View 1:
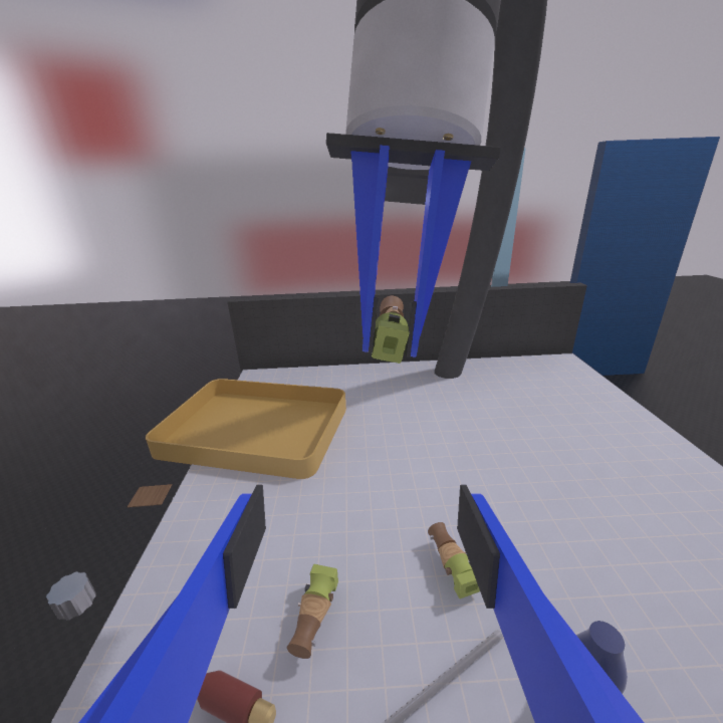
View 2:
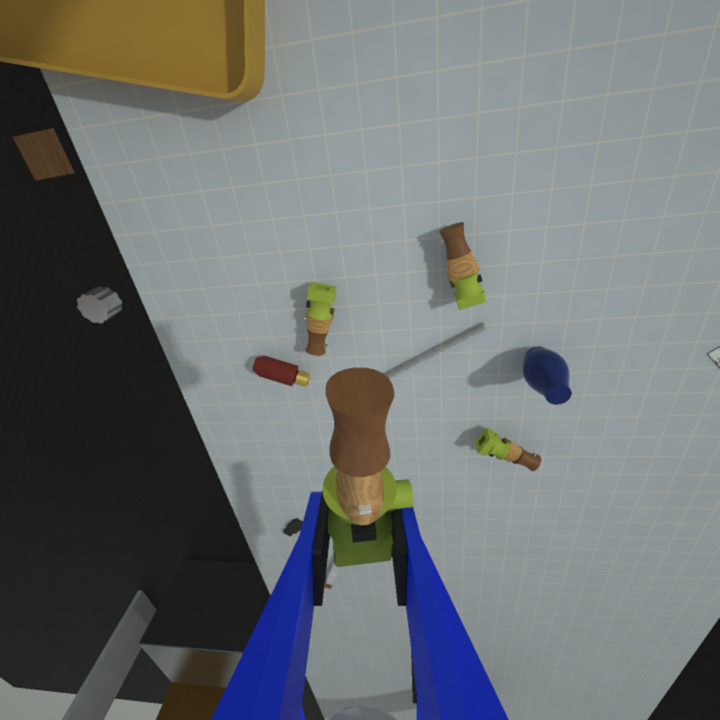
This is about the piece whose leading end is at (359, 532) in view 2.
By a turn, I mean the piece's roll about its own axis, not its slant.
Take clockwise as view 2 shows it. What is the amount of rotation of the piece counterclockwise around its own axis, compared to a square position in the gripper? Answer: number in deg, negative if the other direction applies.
7
